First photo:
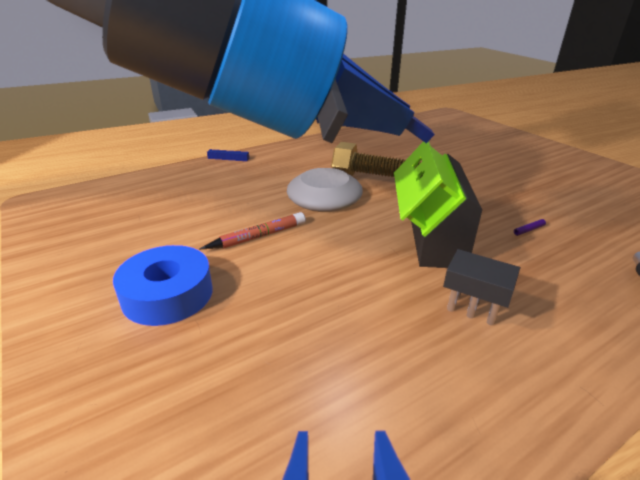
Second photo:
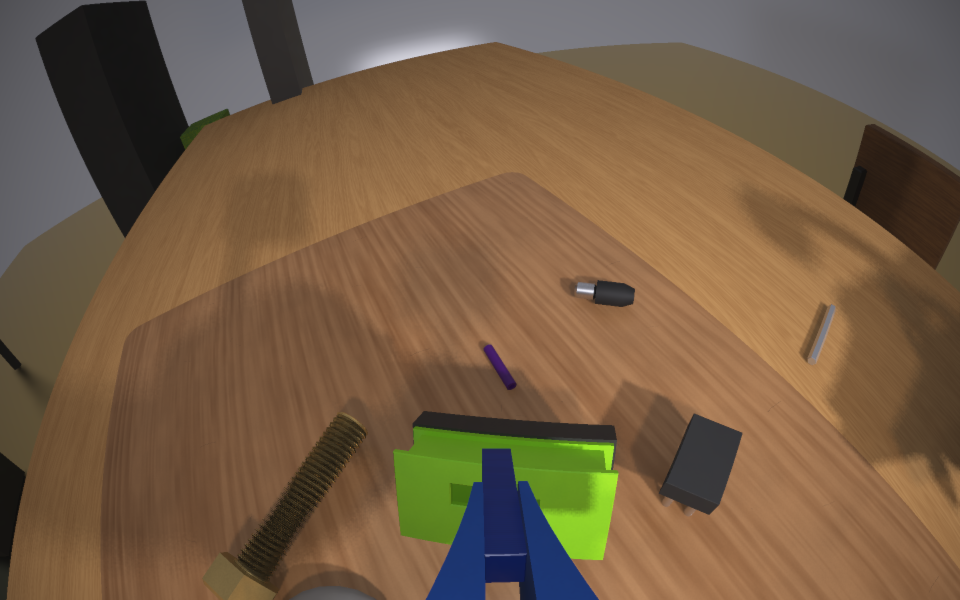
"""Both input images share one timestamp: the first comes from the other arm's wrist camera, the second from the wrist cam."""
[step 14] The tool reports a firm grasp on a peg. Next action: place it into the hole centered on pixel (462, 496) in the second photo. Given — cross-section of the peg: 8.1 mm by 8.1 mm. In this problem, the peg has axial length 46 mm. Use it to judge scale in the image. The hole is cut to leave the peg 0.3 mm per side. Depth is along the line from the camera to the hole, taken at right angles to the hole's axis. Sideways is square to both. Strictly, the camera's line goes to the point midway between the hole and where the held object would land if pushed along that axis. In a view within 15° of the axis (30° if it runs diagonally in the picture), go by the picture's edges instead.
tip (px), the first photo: [429, 136]
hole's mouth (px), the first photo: [417, 163]
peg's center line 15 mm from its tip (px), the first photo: [413, 125]
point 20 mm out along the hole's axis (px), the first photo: [396, 147]
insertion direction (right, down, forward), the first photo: [0.80, 0.53, 0.26]
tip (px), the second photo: [496, 460]
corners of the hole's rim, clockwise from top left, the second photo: [450, 484], [475, 487], [475, 508], [450, 504]
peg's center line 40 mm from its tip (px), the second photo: [503, 551]
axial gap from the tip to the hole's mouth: 12 mm
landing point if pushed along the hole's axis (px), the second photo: [503, 442]
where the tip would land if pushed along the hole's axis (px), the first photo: [441, 146]
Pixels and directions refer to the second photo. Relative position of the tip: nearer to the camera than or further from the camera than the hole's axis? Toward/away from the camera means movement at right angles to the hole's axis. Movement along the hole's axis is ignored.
nearer
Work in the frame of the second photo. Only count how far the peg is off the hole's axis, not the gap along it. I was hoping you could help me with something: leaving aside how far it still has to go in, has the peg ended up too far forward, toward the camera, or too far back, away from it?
forward
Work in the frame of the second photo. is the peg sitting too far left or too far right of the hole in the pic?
too far right
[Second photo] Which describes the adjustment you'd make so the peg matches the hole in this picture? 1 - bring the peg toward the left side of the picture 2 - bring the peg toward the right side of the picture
1
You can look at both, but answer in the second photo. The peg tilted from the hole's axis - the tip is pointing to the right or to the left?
left
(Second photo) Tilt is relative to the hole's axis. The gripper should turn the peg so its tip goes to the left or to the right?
So the tip goes to the right.
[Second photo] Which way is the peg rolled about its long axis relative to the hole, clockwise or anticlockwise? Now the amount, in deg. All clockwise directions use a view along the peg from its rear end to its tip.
anticlockwise, 1°
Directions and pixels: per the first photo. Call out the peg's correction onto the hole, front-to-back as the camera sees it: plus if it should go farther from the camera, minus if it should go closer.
+17 mm
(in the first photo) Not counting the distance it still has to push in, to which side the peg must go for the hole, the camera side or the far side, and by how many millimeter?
To the far side, 17 mm.
